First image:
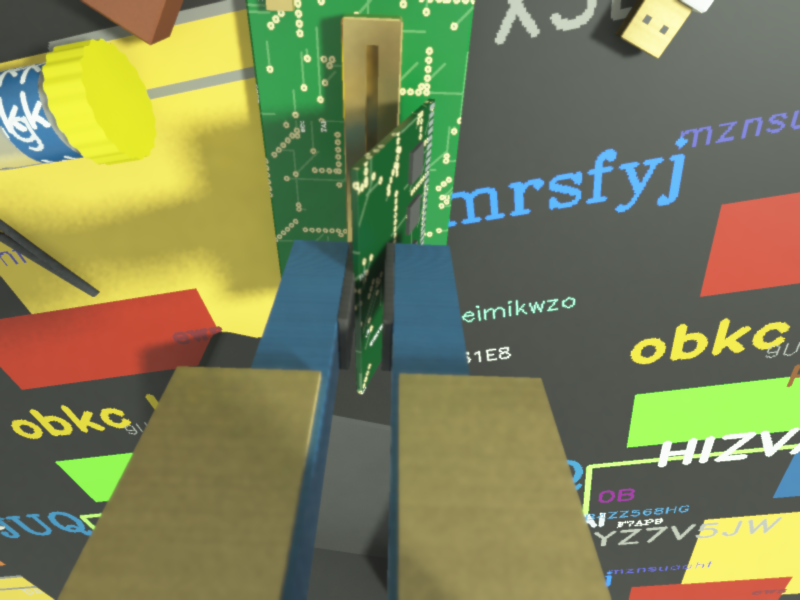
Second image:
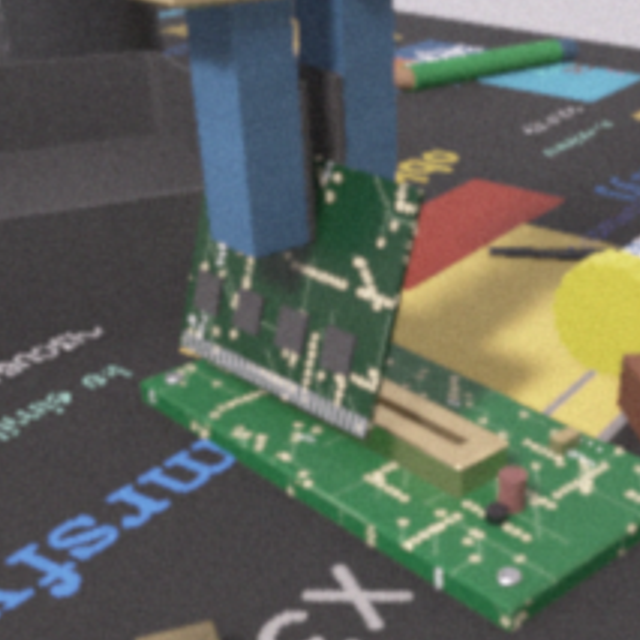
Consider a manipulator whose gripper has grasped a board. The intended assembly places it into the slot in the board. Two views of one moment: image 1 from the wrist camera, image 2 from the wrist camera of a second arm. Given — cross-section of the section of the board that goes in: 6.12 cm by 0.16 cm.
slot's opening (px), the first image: (370, 171)
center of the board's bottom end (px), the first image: (423, 208)
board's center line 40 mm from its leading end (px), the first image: (369, 284)
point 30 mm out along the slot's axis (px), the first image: (364, 221)
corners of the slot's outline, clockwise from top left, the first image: (364, 44), (378, 45), (375, 266), (365, 265)
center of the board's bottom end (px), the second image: (267, 389)
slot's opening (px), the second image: (357, 388)
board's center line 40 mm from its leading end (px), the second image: (304, 193)
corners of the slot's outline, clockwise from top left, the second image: (259, 342), (271, 338), (470, 440), (458, 446)
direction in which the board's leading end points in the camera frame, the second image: [-0.25, 0.92, 0.31]
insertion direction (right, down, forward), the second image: [-0.04, 0.81, 0.58]
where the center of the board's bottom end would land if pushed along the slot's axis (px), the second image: (268, 395)
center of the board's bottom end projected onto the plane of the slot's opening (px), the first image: (423, 206)
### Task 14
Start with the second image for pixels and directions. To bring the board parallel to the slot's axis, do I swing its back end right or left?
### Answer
left
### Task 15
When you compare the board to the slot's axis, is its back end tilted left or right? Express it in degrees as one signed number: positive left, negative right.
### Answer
-15
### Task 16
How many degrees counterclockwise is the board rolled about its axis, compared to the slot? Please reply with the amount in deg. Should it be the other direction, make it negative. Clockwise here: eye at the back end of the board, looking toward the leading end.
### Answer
0
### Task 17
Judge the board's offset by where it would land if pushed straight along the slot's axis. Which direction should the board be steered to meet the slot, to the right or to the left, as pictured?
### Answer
It should be steered to the right.
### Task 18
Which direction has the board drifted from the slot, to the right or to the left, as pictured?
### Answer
It has drifted to the left.
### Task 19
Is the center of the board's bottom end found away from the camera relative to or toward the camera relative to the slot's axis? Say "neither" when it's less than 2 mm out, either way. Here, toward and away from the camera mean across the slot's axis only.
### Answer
neither
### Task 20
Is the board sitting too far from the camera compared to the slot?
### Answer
No
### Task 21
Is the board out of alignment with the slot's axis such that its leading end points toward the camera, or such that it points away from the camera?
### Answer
toward
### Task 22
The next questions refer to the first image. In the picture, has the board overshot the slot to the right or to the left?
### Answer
It has overshot to the right.
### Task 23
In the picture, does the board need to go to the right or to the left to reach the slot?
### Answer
It needs to go to the left.
